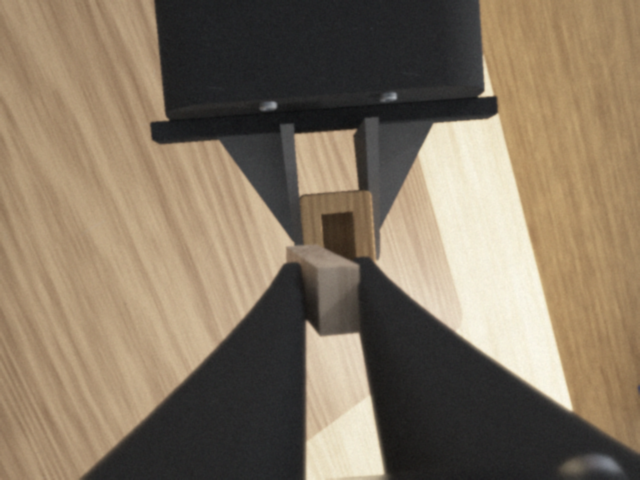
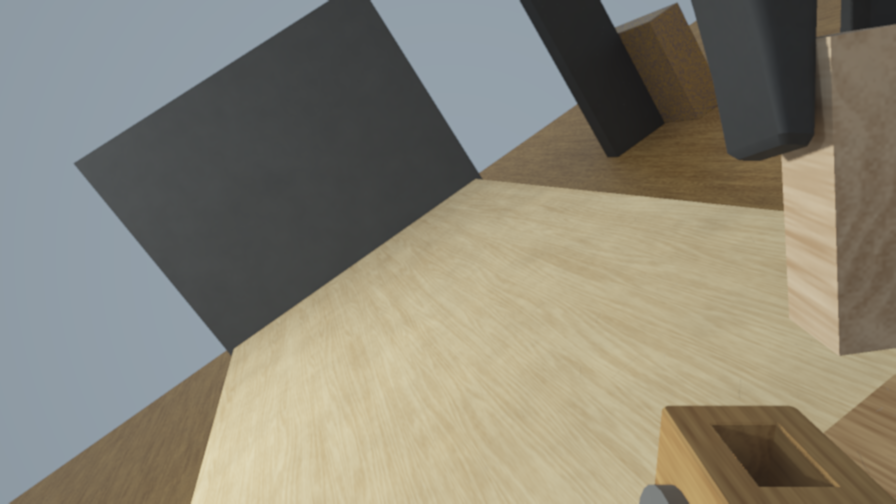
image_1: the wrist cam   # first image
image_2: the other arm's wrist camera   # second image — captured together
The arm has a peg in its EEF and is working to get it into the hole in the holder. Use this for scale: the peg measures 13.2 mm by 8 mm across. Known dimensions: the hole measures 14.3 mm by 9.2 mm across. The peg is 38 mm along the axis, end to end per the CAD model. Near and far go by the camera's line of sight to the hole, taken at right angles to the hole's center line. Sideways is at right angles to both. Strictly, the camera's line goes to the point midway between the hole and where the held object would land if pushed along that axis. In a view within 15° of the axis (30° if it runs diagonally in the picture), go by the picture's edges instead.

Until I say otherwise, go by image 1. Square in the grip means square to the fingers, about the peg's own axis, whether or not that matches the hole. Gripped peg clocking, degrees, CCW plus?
-2.8°
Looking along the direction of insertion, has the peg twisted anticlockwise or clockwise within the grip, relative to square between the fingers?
clockwise
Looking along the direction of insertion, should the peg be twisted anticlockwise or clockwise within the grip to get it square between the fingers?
anticlockwise
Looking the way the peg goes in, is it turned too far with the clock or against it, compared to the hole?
With it
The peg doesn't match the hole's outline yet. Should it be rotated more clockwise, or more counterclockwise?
It should be rotated more counterclockwise.
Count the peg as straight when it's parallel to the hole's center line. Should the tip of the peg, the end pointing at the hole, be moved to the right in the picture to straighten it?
Yes
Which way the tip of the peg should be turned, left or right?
It should be turned to the right.
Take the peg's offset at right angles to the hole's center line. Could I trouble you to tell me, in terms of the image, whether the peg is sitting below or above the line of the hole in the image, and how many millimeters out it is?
Below, 7.1 mm
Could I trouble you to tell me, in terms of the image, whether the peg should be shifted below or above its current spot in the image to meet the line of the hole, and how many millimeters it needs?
Above, 7.1 mm
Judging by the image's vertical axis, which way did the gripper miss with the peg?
Down
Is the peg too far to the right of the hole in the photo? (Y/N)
N
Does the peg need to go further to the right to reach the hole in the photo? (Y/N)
Y
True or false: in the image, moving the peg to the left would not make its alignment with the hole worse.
False
